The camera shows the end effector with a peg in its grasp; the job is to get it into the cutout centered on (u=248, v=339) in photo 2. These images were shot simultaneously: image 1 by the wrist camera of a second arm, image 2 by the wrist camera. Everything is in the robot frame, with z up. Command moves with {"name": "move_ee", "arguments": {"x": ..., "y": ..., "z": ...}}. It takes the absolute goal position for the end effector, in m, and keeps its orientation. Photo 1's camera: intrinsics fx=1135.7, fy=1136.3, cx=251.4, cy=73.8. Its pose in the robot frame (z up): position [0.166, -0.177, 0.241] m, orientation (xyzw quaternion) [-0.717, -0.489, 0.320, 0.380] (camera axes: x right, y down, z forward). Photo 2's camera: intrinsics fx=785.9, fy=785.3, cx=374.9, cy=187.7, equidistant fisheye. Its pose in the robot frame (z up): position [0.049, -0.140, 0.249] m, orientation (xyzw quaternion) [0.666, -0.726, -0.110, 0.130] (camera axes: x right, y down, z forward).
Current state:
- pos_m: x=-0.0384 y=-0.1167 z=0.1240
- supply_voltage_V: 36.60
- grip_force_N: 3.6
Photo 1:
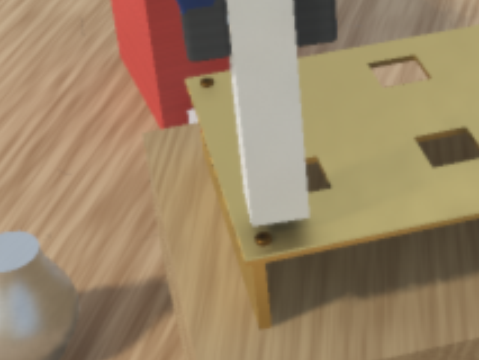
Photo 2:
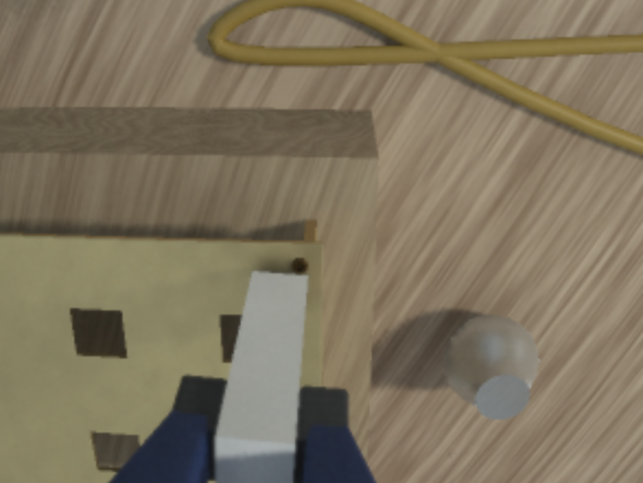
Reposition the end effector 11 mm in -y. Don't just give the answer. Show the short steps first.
Now at x=-0.0384 y=-0.1167 z=0.1240
Move by x=0.0000 y=-0.0110 z=0.0000
x: -0.0384 + 0.0000 = -0.0384
y: -0.1167 - 0.0110 = -0.1277
z: 0.1240 + 0.0000 = 0.1240
=> {"name": "move_ee", "arguments": {"x": -0.0384, "y": -0.1277, "z": 0.1240}}

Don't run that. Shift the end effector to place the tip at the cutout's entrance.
{"name": "move_ee", "arguments": {"x": -0.0515, "y": -0.1071, "z": 0.1203}}
